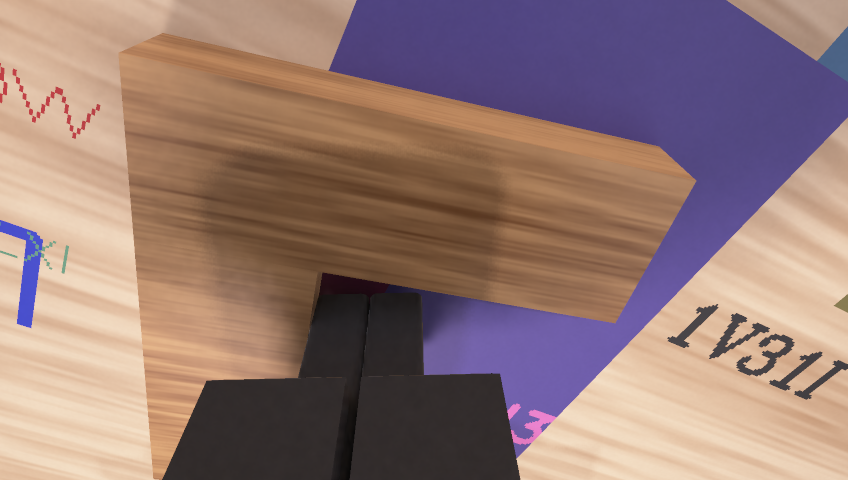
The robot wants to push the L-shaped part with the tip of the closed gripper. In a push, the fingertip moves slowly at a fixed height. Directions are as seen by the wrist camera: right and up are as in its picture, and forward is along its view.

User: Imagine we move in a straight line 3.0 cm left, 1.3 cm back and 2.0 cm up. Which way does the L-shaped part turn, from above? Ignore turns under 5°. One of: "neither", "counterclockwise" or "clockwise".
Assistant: clockwise
